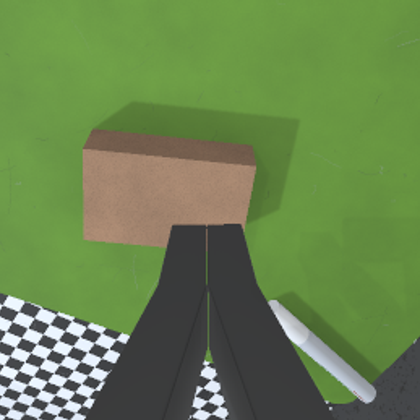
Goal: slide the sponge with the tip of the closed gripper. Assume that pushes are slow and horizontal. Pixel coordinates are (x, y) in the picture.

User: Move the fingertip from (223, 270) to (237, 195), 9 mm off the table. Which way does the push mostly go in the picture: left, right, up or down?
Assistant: up

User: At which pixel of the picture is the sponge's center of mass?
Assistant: (167, 192)

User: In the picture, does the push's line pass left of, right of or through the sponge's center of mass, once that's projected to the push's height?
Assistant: Right of it

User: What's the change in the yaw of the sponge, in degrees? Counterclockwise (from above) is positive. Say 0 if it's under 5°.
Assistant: 31
